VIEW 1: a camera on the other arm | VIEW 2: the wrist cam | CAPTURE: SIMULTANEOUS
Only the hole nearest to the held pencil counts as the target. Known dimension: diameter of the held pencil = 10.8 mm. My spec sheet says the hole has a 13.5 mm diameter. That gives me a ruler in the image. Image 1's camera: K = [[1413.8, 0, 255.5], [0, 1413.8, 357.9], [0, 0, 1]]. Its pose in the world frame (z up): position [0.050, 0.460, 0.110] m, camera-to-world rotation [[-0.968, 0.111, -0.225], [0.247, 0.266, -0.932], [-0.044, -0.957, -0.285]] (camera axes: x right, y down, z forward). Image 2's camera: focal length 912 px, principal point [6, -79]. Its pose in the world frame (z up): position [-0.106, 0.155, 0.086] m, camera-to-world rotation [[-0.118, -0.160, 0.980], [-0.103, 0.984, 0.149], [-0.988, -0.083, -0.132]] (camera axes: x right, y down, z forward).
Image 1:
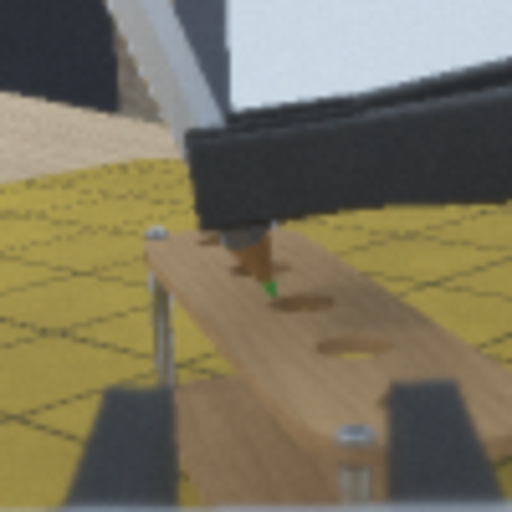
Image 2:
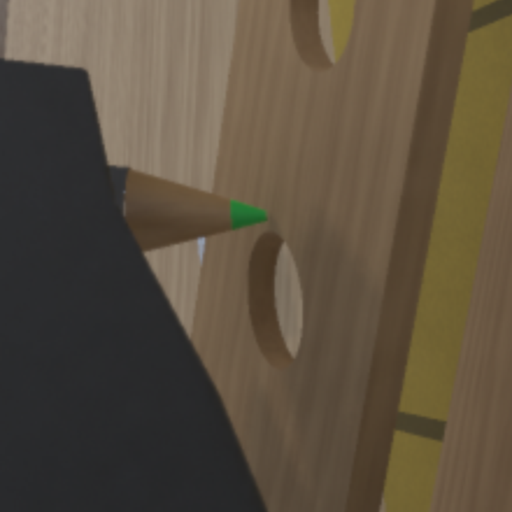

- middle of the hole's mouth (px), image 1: [302, 303]
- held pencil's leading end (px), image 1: [274, 294]
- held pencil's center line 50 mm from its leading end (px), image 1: [172, 75]
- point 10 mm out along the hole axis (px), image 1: [300, 252]
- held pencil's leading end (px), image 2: [266, 215]
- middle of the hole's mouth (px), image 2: [273, 298]
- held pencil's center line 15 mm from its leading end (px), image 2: [129, 211]
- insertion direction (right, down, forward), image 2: [0.99, 0.08, 0.13]
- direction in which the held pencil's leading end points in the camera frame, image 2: [0.95, -0.06, -0.30]
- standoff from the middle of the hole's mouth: 0 mm
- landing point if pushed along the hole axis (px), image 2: [270, 216]
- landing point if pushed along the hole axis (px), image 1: [274, 296]
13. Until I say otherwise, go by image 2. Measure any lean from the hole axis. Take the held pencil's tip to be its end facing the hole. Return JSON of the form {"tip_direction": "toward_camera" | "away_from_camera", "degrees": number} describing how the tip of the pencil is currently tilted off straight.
{"tip_direction": "toward_camera", "degrees": 26}
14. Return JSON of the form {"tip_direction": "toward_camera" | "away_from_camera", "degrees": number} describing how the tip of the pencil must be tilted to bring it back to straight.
{"tip_direction": "away_from_camera", "degrees": 26}
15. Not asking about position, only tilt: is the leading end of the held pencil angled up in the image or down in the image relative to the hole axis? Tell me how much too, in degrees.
0 degrees
